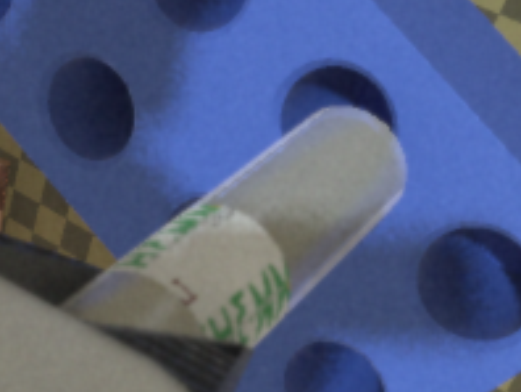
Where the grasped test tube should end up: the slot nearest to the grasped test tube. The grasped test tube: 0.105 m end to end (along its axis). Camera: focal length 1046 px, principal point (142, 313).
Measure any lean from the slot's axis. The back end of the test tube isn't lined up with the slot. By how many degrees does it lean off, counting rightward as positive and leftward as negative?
-3.1°

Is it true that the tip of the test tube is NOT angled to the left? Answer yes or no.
yes

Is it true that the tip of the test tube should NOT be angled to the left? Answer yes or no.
no

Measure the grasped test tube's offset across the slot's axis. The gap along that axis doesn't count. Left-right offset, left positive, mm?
-8.8 mm

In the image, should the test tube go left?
Yes

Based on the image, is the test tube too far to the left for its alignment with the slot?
No

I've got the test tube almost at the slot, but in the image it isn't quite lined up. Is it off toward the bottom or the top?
bottom

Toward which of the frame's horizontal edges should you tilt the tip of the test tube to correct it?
Toward the bottom edge

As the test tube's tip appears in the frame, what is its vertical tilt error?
Tip tilted up
